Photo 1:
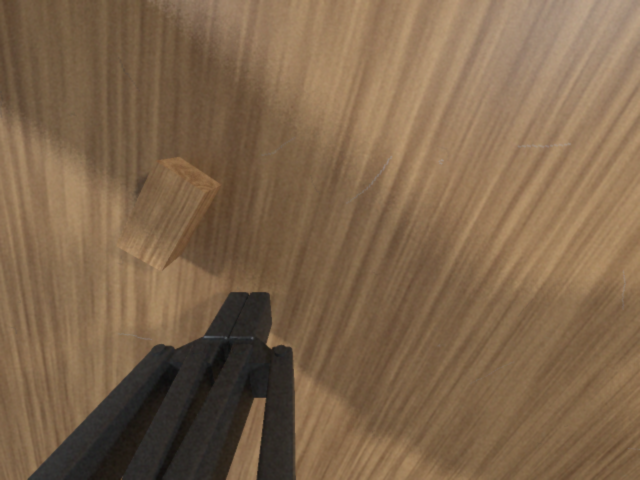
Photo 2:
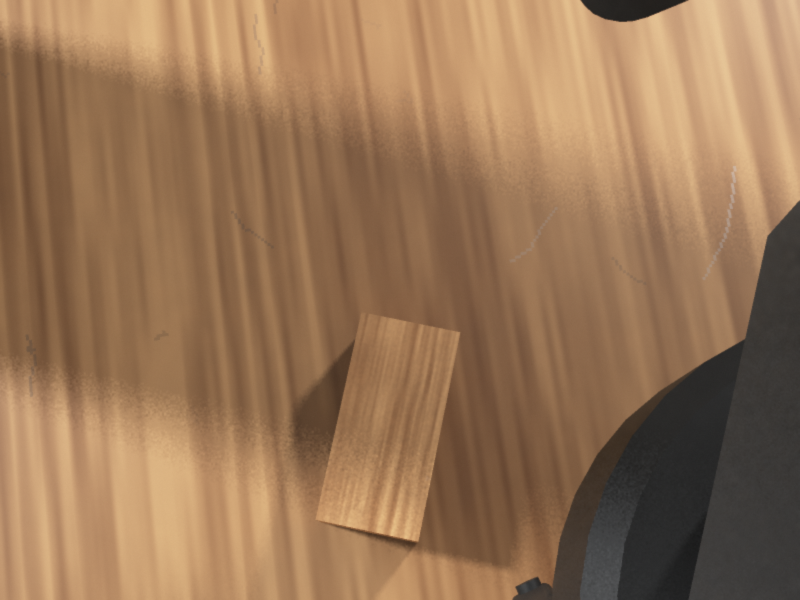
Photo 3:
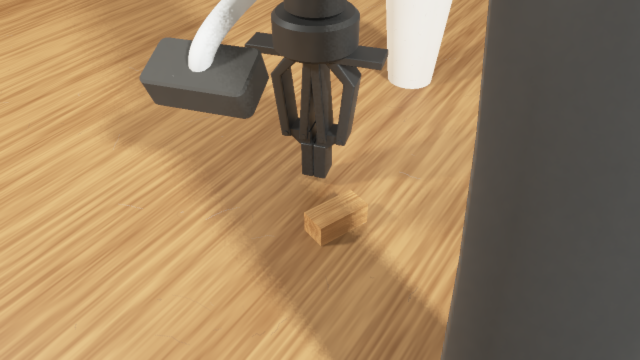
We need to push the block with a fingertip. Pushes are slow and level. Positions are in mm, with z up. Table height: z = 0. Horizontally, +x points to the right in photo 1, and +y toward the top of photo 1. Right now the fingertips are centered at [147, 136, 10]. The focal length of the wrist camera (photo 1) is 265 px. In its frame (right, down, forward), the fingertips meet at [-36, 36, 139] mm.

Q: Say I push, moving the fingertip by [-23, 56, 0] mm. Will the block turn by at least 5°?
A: Yes

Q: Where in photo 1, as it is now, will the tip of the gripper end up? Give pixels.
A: [188, 204]

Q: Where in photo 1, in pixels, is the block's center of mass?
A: [170, 214]

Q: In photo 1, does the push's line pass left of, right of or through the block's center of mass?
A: Right of it

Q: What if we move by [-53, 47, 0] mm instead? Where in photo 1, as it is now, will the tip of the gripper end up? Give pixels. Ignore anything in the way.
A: [128, 223]

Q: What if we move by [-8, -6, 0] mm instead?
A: [237, 317]

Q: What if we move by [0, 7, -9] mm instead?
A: [254, 287]

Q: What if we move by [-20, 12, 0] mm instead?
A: [210, 289]

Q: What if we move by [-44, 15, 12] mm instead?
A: [147, 296]
